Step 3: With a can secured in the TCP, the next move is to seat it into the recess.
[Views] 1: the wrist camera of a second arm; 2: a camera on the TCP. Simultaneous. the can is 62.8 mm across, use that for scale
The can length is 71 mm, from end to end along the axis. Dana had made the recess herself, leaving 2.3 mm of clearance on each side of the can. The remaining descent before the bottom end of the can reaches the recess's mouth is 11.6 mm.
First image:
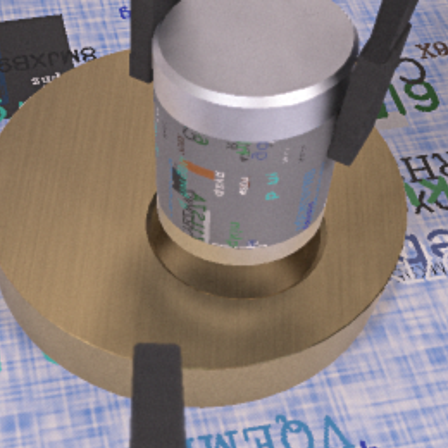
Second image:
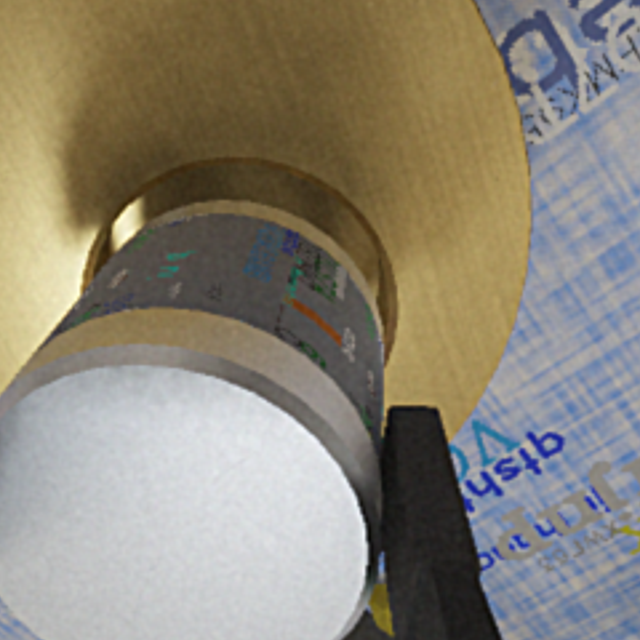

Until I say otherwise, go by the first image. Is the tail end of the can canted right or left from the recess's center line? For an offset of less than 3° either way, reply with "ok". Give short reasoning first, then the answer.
Leading end at [239, 206]
50 mm back along its center line: [249, 94]
If it were straight, that would be at [261, 101]
The difference has a component of 12.8 px left
At about 3.08 px/mm, that's 12.8 / 3.08 = 4.2 mm
Its tail end leans asin(4.2 / 50) = 5° that way, so its leading end points right
So: left

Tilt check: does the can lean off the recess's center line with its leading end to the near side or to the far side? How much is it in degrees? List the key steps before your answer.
If it were straight, the can would be seen about 42° from end-on
It's seen about 46° from end-on
Its tail end leans 46 - 42 = 4° to the far side, so its leading end points to the near side
So: near side, 4°
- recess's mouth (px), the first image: [236, 225]
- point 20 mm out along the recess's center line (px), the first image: [243, 189]
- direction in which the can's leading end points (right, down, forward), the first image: [0.07, 0.52, 0.85]
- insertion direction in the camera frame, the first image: [0.00, 0.46, 0.89]
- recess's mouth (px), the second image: [238, 320]
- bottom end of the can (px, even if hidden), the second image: [235, 345]
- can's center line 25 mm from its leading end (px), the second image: [215, 400]
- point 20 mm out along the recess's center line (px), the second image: [233, 361]
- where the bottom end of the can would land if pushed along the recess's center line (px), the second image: [237, 322]
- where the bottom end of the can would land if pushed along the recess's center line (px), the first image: [235, 226]
